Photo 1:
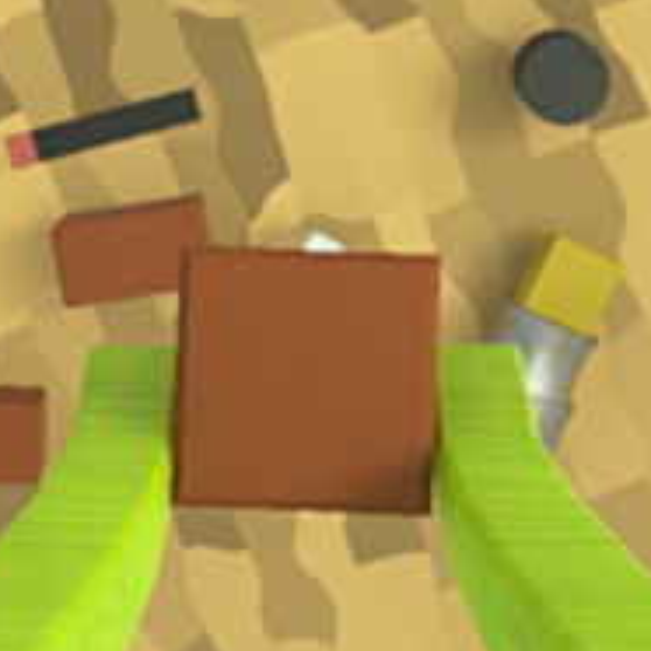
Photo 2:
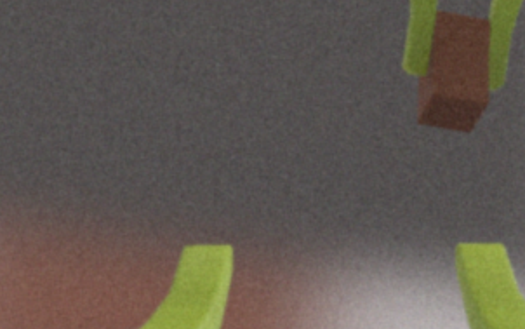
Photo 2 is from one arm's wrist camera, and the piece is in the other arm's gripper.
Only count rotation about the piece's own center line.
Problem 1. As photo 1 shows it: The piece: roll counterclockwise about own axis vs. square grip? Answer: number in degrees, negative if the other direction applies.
-3
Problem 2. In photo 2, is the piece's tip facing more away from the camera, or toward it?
Toward
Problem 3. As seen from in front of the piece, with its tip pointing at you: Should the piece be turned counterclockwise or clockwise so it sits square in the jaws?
Clockwise
